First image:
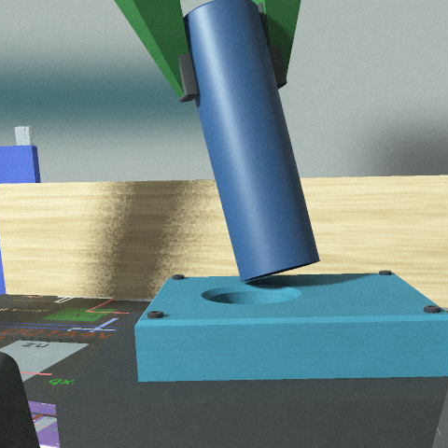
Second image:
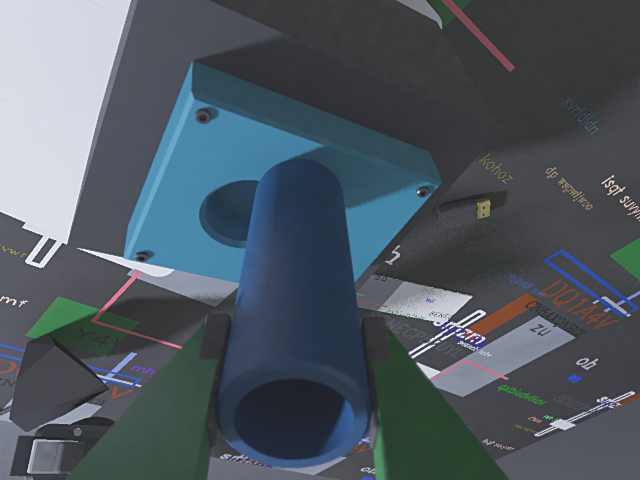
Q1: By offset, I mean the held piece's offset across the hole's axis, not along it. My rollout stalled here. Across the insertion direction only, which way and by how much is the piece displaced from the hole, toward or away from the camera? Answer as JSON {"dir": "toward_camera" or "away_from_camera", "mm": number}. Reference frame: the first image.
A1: {"dir": "away_from_camera", "mm": 18}
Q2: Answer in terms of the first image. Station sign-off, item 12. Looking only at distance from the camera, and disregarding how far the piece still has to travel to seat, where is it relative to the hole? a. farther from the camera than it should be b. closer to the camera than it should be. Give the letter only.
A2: a
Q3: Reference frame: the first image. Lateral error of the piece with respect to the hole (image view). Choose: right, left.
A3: Right
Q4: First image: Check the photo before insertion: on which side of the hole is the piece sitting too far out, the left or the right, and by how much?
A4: The right, 10 mm
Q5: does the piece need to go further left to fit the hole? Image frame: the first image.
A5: yes
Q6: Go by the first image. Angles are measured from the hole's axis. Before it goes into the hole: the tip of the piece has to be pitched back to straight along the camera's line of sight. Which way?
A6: Away from the lens
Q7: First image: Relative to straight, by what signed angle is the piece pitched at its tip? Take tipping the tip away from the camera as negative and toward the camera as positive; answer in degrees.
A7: +11.5°
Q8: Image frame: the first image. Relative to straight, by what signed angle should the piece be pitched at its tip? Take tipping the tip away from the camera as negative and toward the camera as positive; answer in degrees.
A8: -11.5°
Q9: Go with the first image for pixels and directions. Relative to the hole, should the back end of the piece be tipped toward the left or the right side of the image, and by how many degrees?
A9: Toward the right side, 13.6 degrees
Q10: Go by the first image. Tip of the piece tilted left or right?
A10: Right
